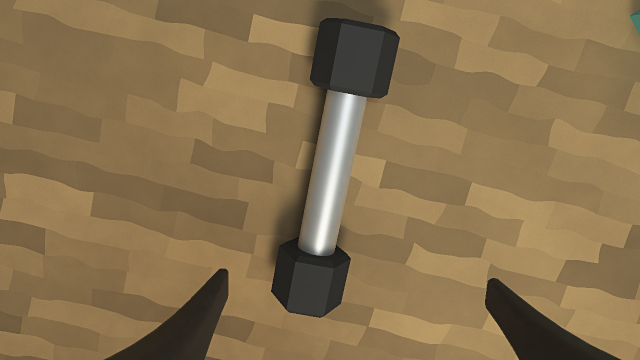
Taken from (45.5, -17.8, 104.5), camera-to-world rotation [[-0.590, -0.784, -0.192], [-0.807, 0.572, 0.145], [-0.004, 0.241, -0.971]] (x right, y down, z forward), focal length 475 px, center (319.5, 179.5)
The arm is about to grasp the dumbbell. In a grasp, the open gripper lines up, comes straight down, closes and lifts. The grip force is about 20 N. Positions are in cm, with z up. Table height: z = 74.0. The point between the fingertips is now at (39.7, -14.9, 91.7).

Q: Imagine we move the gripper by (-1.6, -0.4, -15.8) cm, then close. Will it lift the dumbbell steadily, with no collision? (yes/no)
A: yes

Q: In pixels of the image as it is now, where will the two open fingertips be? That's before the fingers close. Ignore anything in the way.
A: (297, 183) and (419, 188)
